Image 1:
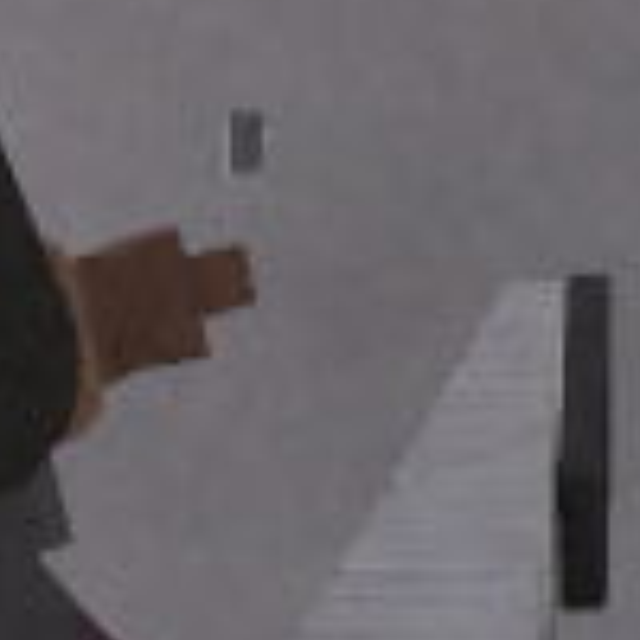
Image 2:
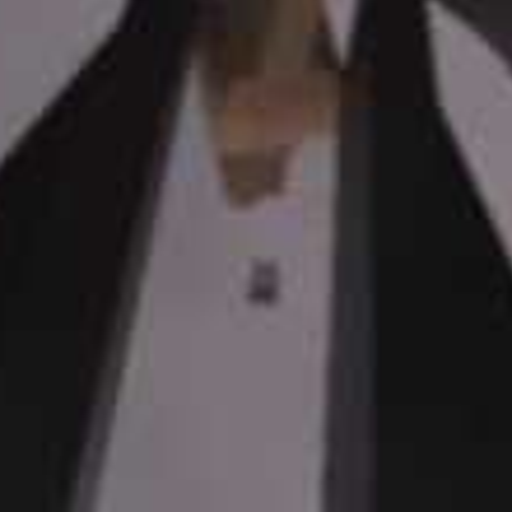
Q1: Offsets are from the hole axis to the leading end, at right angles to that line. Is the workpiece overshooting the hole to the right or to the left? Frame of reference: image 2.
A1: left
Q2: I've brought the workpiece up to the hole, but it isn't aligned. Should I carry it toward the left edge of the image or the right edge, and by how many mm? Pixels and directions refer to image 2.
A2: The right edge, 4.8 mm
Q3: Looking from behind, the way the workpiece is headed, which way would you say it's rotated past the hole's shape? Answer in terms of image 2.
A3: Counterclockwise.
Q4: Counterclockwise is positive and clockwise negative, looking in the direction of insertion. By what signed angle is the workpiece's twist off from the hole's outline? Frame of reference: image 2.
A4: +19°
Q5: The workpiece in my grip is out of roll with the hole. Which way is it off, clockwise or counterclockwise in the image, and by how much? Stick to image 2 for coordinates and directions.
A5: Counterclockwise, by 19°.
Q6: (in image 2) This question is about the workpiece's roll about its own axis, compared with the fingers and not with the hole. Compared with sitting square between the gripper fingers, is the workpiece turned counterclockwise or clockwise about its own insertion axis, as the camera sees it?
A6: Counterclockwise
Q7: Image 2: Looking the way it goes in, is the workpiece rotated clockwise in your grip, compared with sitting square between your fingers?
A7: No
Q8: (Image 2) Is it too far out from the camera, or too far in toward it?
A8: Too far out from the camera, 7.4 mm.
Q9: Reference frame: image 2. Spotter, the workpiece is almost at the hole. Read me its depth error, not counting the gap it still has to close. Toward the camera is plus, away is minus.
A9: -7.4 mm
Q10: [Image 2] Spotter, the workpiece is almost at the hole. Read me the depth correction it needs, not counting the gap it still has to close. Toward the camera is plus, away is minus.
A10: +7.4 mm
